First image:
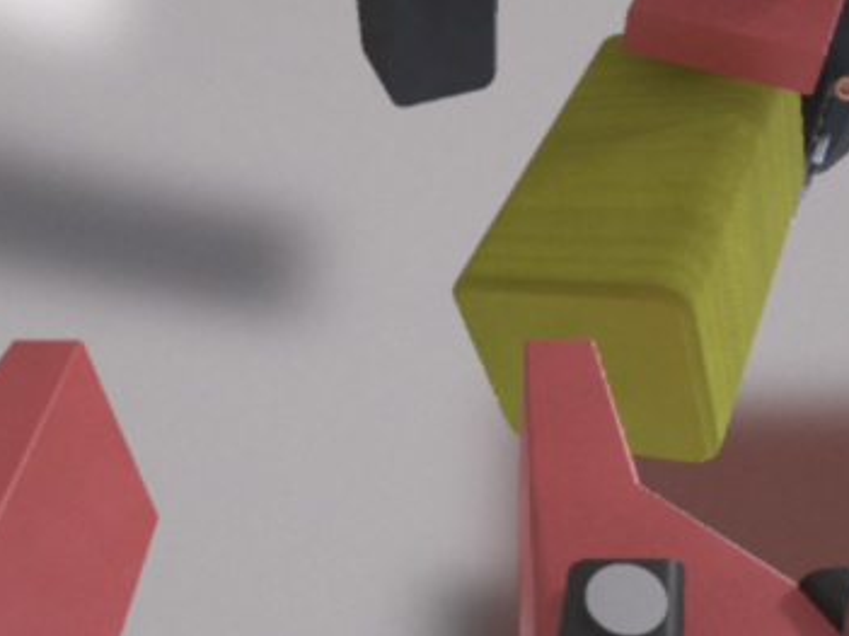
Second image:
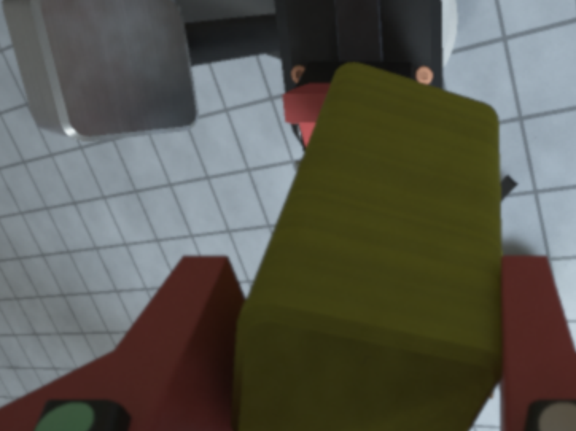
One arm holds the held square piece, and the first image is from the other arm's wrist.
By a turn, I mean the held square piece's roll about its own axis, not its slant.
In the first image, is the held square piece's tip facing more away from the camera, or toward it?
toward
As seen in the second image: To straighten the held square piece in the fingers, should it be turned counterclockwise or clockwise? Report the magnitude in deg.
19° counterclockwise
